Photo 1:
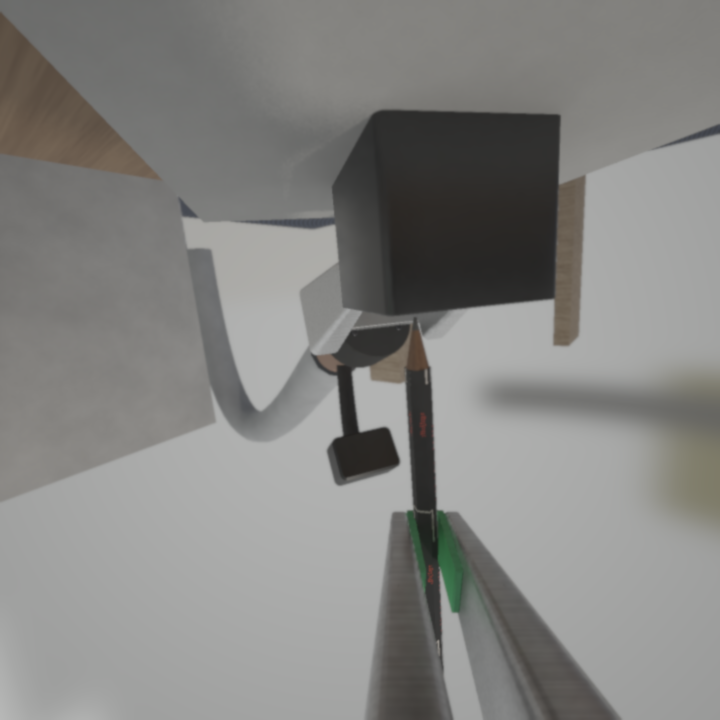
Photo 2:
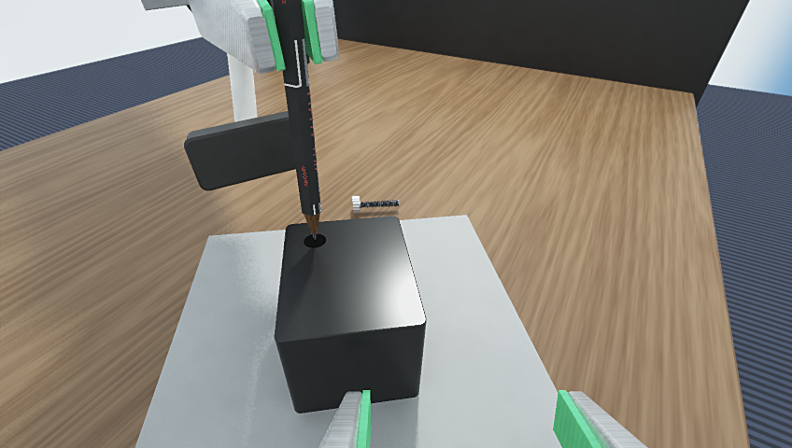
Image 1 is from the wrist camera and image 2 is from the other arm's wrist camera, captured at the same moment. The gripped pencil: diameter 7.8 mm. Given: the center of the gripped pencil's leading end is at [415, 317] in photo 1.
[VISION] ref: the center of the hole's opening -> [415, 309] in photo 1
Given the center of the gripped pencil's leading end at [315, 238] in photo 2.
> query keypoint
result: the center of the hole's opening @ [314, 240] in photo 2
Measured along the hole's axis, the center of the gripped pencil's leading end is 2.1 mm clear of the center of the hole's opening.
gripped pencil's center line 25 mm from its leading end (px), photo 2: [308, 185]
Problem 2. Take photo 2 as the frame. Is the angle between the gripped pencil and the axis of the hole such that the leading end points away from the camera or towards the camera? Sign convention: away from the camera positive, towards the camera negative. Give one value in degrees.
3
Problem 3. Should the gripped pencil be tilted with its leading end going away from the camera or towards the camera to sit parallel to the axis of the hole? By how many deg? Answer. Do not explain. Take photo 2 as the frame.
towards, 3°
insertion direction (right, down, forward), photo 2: [-0.01, 0.79, 0.61]
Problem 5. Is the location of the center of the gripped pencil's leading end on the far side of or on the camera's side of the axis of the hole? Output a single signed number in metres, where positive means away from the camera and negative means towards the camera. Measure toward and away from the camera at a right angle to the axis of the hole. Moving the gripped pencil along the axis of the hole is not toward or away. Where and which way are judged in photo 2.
-0.0014
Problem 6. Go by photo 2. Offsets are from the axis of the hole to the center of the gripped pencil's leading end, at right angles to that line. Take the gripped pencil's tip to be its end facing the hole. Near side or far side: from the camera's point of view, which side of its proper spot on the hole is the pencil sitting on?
Near side
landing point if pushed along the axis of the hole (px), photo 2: [315, 242]
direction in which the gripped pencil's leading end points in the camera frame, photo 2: [-0.04, 0.76, 0.65]
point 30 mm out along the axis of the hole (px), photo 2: [305, 174]
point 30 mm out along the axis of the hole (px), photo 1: [420, 413]
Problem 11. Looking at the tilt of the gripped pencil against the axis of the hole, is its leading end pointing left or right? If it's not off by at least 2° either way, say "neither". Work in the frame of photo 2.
neither
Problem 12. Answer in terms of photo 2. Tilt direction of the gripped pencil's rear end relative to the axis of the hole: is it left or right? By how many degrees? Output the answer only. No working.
right, 1°
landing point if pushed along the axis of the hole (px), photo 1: [414, 309]
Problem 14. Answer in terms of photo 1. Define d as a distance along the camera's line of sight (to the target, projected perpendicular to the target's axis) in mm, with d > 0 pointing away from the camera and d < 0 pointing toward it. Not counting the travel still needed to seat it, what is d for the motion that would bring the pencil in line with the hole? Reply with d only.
-1.4
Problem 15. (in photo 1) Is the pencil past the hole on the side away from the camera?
Yes
